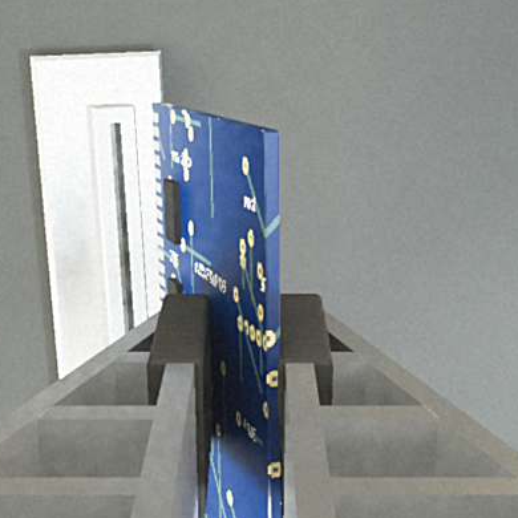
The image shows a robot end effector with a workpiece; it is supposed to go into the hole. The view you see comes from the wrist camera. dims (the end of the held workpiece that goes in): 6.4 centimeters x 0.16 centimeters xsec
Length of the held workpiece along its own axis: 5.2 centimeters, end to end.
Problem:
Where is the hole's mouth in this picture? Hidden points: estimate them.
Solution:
(128,305)

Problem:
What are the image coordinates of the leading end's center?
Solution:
(165,315)

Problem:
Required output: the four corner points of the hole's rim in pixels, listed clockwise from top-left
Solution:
(109,127), (121,126), (144,466), (134,467)

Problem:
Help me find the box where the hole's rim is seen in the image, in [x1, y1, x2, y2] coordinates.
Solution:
[109, 126, 144, 467]

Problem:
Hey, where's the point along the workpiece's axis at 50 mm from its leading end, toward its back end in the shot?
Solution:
(268,417)

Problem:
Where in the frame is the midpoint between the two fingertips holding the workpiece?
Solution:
(242,366)

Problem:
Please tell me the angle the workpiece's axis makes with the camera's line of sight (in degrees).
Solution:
19°

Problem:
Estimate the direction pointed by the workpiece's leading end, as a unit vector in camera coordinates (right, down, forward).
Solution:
[-0.31, -0.28, 0.91]

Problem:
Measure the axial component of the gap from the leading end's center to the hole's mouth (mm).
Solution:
30.6 mm

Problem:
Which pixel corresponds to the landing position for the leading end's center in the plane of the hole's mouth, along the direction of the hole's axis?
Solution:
(124,276)

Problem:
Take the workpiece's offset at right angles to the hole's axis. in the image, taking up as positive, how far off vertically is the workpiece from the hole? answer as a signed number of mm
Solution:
+5.3 mm

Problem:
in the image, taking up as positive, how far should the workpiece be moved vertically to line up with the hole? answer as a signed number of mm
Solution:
-5.3 mm

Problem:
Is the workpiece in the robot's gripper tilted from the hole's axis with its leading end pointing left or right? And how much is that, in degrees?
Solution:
0°

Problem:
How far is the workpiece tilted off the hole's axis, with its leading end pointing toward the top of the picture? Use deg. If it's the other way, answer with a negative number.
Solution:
0

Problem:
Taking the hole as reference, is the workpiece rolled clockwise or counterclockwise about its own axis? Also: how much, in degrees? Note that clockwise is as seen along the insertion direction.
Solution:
clockwise, 1°
